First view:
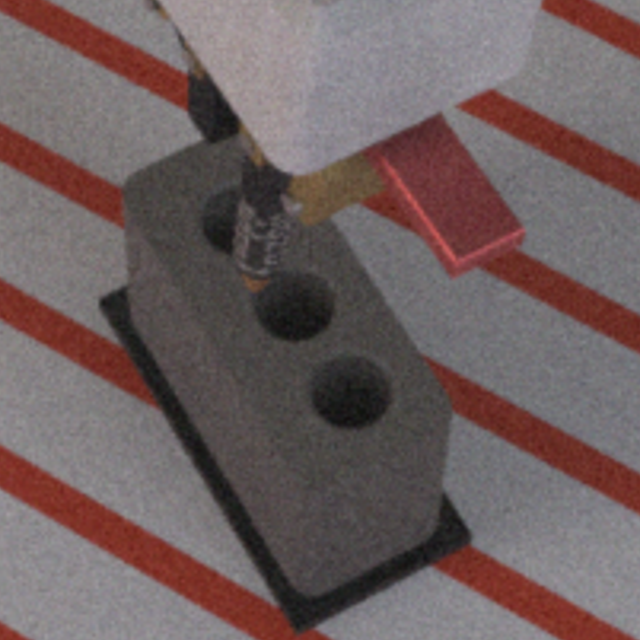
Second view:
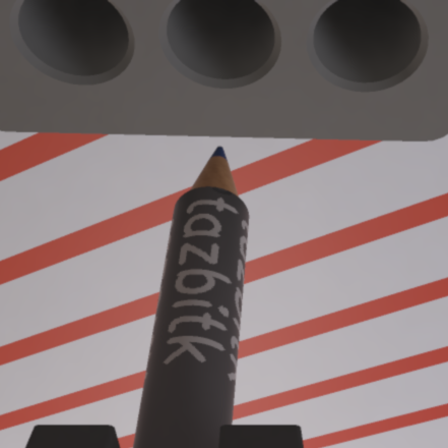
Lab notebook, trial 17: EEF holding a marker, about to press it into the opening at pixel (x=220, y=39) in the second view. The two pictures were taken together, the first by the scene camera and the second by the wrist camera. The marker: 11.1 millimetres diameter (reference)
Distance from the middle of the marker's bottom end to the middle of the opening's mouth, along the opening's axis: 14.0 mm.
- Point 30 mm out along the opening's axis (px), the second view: [203, 170]
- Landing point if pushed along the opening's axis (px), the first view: [253, 325]
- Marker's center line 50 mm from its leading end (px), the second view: [187, 405]
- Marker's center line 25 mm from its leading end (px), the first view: [262, 234]
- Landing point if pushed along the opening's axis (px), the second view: [226, 92]
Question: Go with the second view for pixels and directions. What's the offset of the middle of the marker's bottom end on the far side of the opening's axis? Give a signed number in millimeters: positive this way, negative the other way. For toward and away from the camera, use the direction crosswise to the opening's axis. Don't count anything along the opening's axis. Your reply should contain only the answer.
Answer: 10
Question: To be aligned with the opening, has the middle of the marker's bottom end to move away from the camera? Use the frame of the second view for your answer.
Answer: No
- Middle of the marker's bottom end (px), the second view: [219, 148]
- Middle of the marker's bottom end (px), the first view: [253, 294]
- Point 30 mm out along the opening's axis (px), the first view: [297, 235]
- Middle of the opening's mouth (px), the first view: [295, 302]
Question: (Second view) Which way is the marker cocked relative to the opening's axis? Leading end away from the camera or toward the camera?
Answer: Away
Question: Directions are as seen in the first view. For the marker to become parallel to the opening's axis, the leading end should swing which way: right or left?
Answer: Right
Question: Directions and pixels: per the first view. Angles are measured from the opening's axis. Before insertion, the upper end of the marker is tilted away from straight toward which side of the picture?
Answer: Right
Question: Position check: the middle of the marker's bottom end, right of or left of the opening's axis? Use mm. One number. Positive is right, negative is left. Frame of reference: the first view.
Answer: -9
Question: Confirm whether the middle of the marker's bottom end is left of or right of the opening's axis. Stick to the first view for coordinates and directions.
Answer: Left
